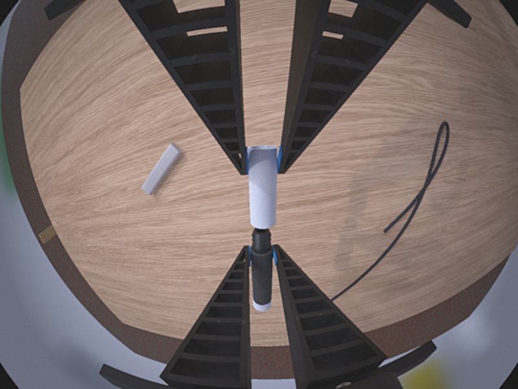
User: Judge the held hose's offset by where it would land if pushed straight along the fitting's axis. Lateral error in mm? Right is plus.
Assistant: 1.3 mm

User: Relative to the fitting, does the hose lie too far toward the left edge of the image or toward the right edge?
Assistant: It lies too far toward the right edge.
